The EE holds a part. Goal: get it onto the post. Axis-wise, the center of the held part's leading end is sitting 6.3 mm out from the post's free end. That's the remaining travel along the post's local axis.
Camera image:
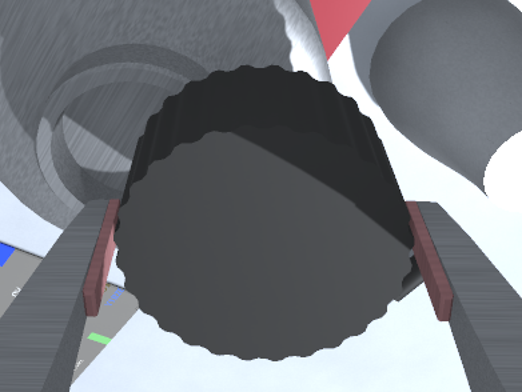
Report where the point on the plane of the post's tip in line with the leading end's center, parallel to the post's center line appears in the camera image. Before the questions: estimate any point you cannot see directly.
(258, 156)
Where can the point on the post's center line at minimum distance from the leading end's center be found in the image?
(128, 174)
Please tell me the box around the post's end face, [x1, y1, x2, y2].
[36, 68, 230, 232]
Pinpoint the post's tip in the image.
(133, 154)
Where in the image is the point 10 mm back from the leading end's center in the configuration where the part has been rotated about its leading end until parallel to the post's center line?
(260, 212)
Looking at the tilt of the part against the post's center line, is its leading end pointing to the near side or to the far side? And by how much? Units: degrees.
0.0°
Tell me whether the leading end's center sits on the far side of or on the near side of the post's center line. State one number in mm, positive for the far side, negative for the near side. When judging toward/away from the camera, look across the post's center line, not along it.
-3
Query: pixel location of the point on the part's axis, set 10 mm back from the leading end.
(260, 212)
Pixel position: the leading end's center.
(258, 176)
